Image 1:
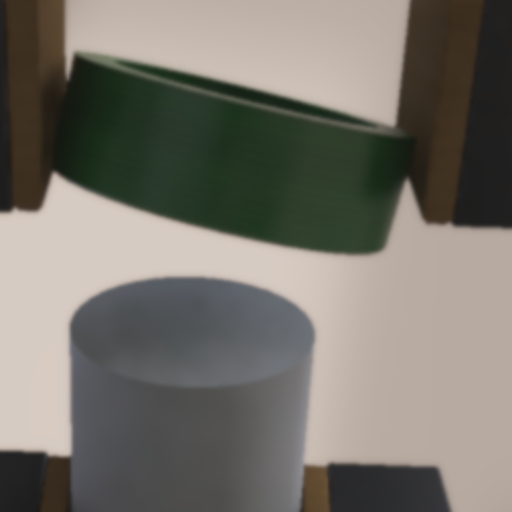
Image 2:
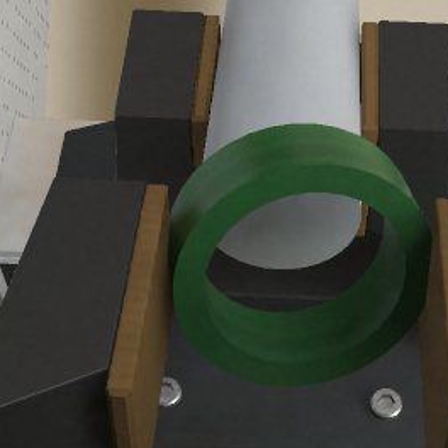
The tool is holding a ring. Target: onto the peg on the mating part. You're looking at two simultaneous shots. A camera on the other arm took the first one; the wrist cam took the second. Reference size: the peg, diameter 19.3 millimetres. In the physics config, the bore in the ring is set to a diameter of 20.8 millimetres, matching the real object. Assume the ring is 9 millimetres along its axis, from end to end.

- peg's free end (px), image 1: (192, 327)
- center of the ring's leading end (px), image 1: (217, 206)
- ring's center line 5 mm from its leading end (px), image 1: (233, 143)
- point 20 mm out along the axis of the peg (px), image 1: (201, 74)
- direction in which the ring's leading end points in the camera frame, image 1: [-0.23, 0.93, 0.29]
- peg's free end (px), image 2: (278, 213)
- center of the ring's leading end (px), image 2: (291, 233)
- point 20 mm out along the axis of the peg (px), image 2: (269, 351)
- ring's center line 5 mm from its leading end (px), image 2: (299, 259)
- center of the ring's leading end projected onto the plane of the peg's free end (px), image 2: (293, 181)
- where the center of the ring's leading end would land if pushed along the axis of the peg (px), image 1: (212, 299)
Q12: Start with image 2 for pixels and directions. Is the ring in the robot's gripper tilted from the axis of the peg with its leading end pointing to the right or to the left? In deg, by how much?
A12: 11.7 degrees left
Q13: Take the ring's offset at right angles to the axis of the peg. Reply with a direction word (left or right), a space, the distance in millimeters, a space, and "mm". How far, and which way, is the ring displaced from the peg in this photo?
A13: right 1 mm
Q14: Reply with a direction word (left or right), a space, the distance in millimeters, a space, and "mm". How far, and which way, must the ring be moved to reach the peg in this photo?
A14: left 1 mm
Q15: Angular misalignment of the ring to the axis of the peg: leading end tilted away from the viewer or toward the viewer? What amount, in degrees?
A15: 13.8 degrees away
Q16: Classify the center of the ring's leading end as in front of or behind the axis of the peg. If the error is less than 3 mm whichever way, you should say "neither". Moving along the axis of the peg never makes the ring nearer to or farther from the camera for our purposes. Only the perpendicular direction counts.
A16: in front
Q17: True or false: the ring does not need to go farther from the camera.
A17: False
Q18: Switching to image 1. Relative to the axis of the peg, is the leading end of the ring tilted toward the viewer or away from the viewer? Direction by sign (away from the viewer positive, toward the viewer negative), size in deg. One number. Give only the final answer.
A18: -13.6
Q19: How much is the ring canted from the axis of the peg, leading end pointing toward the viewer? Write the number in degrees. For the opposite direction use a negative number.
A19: 13.6
